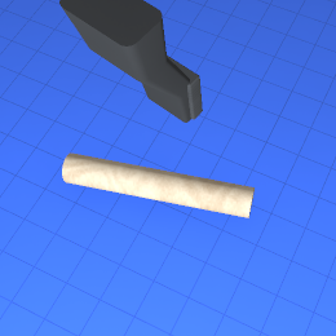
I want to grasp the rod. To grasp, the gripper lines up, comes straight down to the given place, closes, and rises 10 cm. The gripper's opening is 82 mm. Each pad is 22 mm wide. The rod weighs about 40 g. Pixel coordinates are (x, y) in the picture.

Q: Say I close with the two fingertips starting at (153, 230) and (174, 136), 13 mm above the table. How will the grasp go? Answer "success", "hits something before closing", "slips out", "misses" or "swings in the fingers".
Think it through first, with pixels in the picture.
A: Way in: clear.
The fingers overlap it by 11 mm from their tips.
Width at the pads: 24 mm
Once gripped, the pads press on it about 5° from head-on.
Weight: about 40 g
Center of mass: (158, 185), 4 mm horizontally from the middle of where it's gripped
The pads can hold that.
Answer: success
